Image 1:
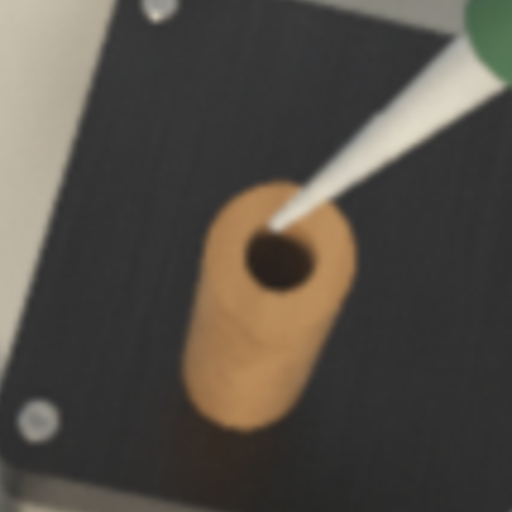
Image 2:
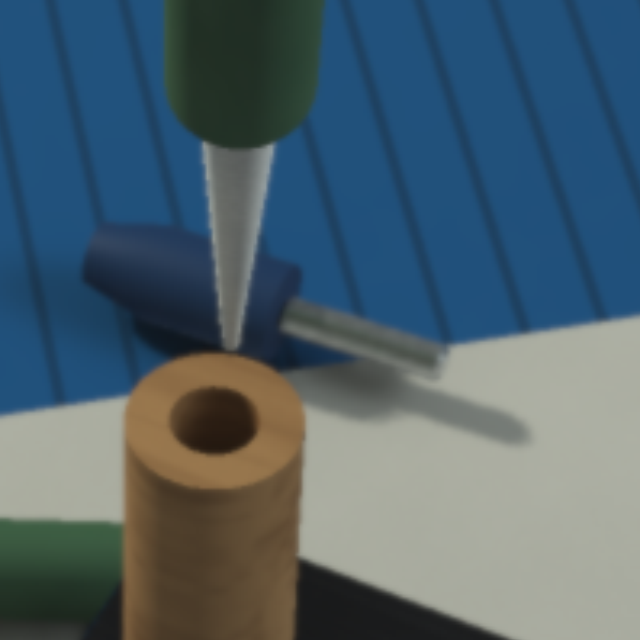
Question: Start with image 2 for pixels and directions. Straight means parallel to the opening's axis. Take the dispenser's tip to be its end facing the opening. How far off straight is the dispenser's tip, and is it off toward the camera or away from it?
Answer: 20°, away from the camera
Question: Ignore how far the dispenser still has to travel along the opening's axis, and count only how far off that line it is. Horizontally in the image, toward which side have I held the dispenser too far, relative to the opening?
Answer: The right.
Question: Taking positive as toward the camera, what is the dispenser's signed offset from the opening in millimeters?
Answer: -1.0 mm
